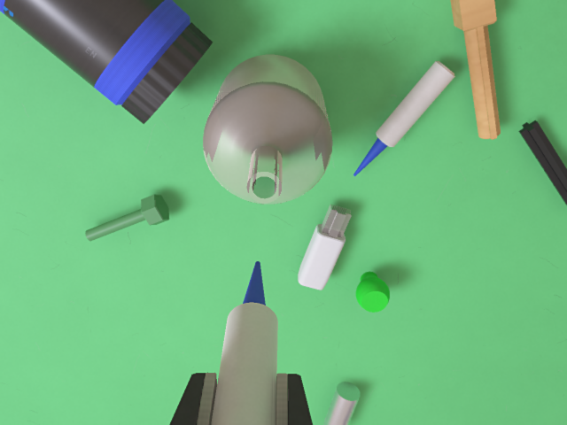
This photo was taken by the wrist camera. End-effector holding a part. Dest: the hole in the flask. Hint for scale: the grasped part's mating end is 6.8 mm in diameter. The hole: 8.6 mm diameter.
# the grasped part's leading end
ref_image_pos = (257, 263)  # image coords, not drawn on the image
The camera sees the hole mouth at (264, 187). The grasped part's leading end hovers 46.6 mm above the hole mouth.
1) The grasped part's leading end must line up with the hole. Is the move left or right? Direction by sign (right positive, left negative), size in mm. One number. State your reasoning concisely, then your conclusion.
Tip at (257, 263), hole at (264, 187)
Gap along the axis ≈ 46.6 mm
Pushed straight in, it lands at (263, 189)
Its miss has a component of 0.4 px left
Scale that way ≈ 2.86 px/mm
Offset = 0.4 / 2.86 = 0.1 mm
Final answer: 0.1
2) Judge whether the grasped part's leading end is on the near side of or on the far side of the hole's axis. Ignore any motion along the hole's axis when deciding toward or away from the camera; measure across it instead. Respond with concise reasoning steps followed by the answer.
Tip at (257, 263), hole at (264, 187)
Gap along the axis ≈ 46.6 mm
Pushed straight in, it lands at (263, 189)
Its miss has a component of 1.6 px to the far side
Scale that way ≈ 2.58 px/mm
Offset = 1.6 / 2.58 = 0.6 mm
Final answer: far side
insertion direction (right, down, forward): [0.00, -0.47, 0.88]
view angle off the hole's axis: 25°
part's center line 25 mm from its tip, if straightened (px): (252, 323)
